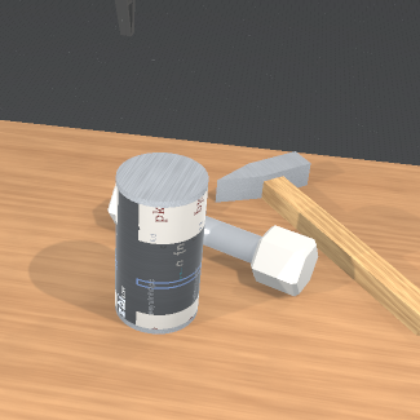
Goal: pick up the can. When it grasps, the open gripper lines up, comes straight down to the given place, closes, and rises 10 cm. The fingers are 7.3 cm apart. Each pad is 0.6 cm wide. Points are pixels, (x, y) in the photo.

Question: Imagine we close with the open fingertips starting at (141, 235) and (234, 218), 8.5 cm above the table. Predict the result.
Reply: A finger hits the can on the way in.
